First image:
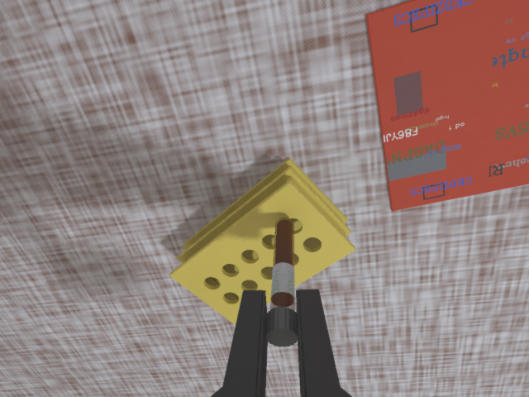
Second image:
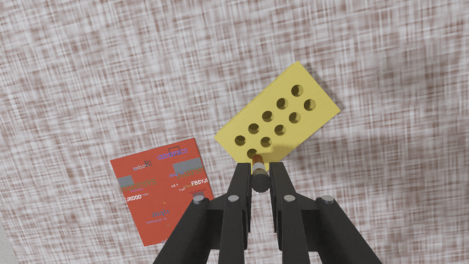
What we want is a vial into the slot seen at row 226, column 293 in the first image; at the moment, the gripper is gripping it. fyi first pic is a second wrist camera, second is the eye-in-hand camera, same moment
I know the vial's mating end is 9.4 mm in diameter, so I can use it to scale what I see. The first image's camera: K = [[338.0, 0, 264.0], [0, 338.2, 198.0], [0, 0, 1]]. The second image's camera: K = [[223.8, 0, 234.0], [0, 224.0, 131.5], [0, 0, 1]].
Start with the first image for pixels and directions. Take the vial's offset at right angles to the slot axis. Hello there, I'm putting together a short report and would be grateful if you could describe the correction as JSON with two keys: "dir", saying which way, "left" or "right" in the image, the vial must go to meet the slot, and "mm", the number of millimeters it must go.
{"dir": "right", "mm": 4.3}
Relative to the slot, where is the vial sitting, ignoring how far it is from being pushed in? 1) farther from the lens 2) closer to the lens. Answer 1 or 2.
2
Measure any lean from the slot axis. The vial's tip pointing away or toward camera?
toward
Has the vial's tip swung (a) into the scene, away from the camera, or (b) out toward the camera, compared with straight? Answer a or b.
b
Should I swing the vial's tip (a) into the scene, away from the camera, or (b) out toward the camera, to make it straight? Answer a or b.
a
